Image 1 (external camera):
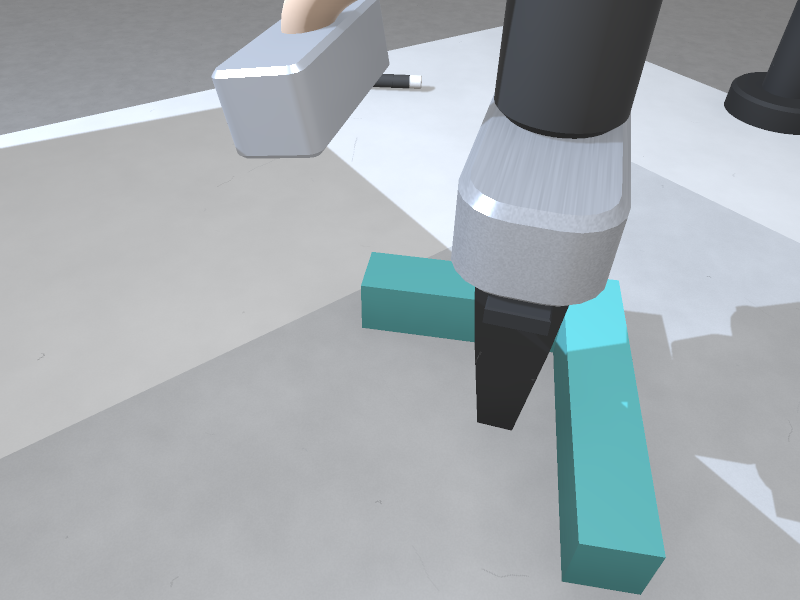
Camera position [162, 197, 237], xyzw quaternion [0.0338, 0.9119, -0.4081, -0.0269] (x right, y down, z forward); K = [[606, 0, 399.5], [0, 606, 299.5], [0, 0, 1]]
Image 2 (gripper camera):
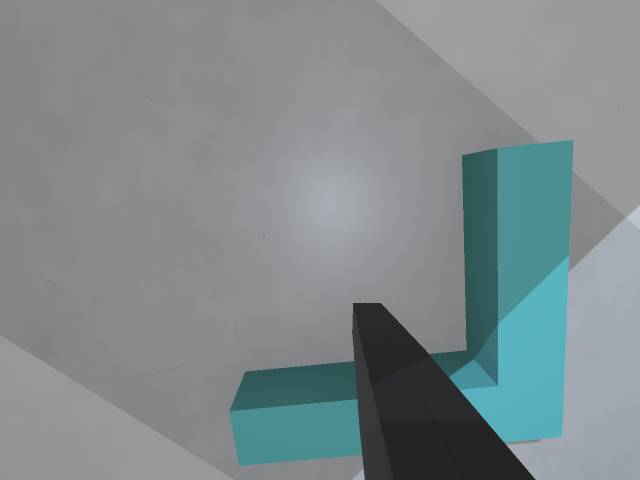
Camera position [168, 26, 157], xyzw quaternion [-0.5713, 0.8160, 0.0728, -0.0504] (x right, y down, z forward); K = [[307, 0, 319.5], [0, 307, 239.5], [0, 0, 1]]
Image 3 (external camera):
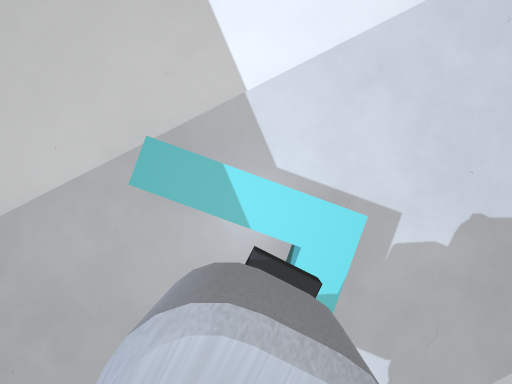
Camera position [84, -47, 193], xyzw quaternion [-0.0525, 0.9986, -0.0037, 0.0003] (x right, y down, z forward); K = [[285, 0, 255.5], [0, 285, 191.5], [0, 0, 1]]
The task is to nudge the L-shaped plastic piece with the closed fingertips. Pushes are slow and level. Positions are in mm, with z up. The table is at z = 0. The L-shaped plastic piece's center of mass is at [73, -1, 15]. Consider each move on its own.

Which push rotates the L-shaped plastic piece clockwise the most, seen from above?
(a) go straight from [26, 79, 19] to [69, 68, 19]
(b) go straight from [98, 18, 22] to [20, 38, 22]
(a)
